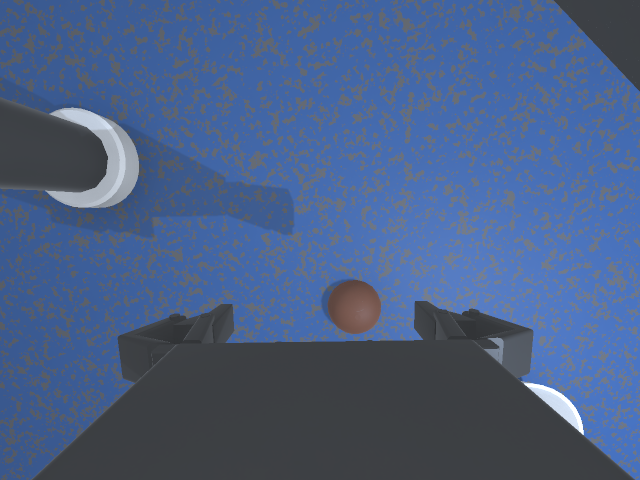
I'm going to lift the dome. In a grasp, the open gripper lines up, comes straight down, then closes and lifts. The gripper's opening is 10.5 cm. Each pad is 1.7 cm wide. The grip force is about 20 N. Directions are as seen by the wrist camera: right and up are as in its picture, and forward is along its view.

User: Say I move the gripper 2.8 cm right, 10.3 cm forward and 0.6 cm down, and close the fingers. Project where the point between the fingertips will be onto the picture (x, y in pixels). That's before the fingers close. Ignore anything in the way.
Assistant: [350, 290]

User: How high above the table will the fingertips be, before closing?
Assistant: 1.4 cm

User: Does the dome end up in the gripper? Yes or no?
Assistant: No
